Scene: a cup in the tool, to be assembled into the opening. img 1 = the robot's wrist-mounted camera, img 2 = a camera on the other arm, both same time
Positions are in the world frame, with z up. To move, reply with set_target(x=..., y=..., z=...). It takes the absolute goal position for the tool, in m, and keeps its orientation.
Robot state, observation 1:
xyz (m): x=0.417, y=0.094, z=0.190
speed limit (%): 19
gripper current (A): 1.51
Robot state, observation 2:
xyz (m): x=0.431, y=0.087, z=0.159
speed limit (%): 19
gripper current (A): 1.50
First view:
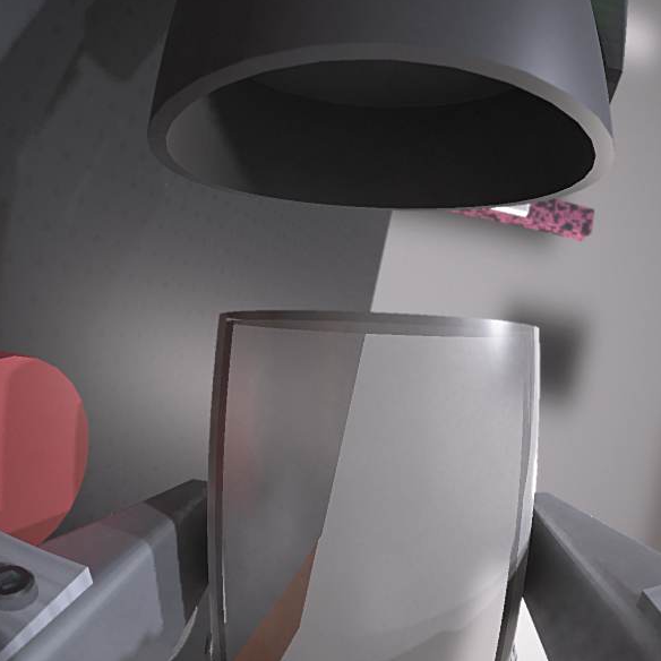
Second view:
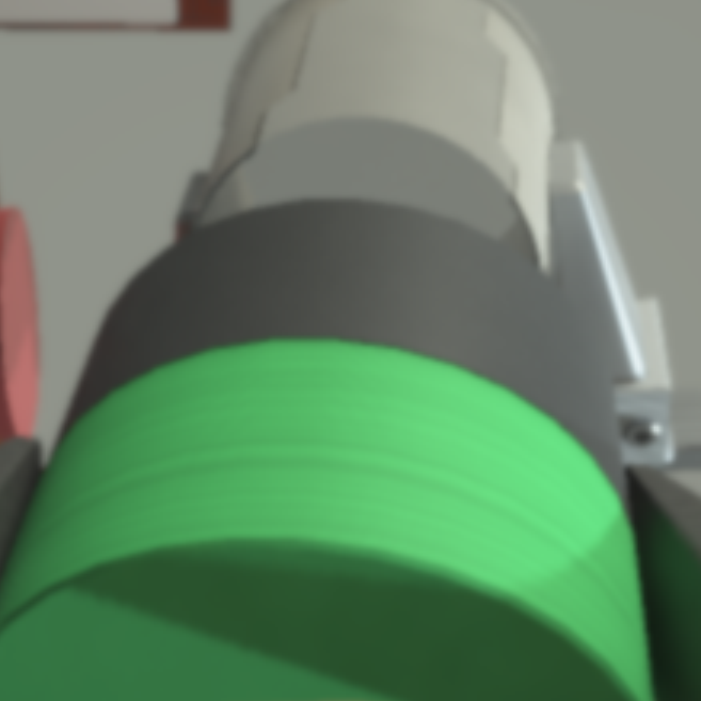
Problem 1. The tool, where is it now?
x=0.431, y=0.087, z=0.159

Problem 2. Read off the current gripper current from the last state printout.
1.50 A

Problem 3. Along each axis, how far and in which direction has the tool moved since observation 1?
x=0.014, y=-0.007, z=-0.031
